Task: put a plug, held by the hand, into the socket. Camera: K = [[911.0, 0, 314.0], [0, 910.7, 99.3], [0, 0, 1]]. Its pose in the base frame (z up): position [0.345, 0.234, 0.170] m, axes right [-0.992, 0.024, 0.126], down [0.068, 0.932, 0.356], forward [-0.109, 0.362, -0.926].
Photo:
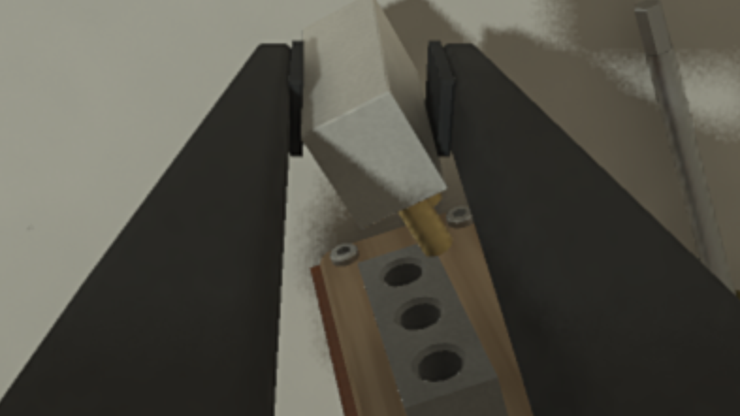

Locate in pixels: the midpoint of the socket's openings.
(418,313)

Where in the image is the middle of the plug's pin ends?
(428,200)

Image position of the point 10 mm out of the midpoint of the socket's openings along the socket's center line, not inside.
(402,259)

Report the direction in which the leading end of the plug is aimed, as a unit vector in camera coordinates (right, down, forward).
[0.50, 0.78, 0.39]

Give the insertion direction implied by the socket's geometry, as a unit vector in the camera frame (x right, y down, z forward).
[0.28, 0.88, 0.38]

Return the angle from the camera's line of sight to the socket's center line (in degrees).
53°

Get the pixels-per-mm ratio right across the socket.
6.5

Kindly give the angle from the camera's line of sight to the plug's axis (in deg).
58°

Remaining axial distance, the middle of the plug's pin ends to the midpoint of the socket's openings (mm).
13.1 mm

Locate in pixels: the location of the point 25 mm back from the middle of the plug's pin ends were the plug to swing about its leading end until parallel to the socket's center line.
(388,56)

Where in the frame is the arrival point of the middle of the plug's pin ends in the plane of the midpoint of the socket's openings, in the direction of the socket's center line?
(447,268)

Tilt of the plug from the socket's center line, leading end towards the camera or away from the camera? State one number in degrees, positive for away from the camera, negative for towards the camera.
2

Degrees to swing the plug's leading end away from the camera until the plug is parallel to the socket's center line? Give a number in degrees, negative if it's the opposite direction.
-2

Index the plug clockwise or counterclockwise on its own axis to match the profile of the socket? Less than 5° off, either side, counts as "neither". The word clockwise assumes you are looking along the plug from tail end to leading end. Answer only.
Counterclockwise

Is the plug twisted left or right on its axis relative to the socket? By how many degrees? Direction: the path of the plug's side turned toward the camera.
Left, 9°

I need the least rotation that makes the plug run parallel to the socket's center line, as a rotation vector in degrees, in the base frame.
[1, 0, -14]

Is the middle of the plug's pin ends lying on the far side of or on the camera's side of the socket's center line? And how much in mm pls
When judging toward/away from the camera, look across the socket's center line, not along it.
Far side, 9.5 mm

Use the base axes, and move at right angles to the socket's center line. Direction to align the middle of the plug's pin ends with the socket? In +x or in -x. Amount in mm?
+x, 6.7 mm

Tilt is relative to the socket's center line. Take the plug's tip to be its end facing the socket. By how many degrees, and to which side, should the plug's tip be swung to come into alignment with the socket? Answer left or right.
14 degrees, left

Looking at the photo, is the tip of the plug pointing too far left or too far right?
It's pointing too far right.

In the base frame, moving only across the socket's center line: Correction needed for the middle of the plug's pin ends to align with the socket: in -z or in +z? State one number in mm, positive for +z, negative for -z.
8.9
